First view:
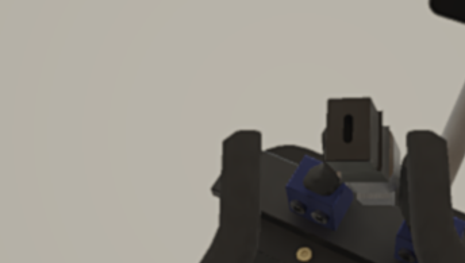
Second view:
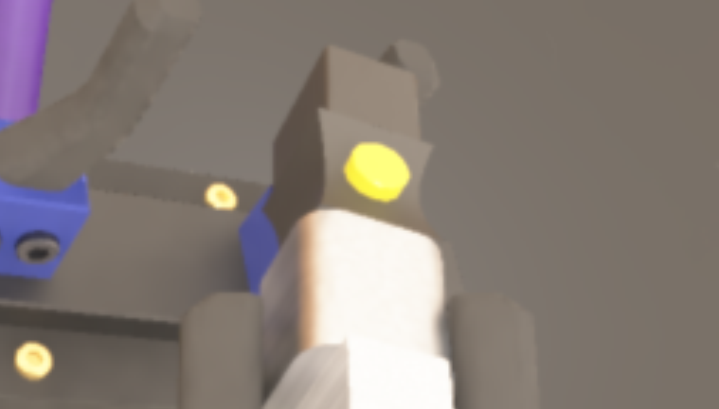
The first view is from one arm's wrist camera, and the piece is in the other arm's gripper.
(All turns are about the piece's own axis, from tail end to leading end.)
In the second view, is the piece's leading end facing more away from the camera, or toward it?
Away

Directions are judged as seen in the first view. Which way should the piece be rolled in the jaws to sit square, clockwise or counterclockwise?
Clockwise

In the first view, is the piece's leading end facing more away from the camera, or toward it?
Toward
